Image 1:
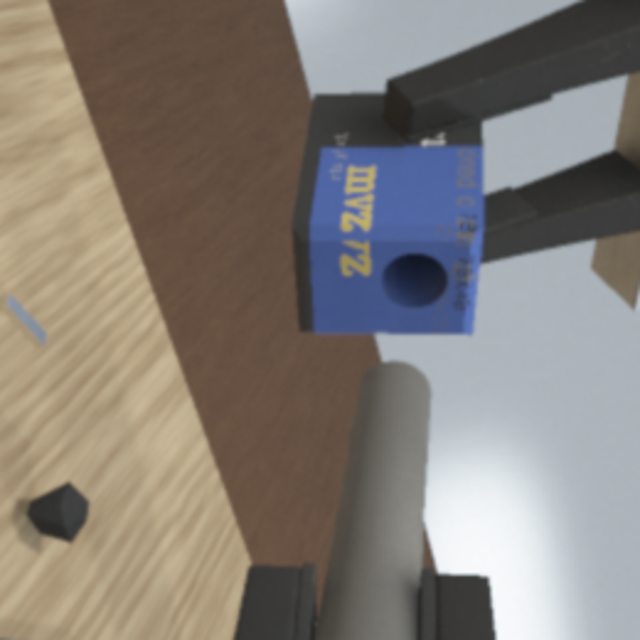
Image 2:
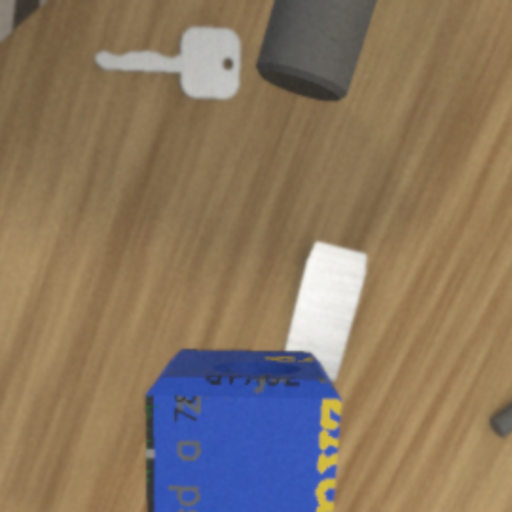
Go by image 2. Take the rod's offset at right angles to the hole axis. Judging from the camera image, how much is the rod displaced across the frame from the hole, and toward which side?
3.6 mm toward the right
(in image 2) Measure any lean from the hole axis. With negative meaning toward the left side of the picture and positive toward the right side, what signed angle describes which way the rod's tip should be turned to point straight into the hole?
+16°
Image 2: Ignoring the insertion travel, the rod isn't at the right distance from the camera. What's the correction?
Bring it closer to the camera.
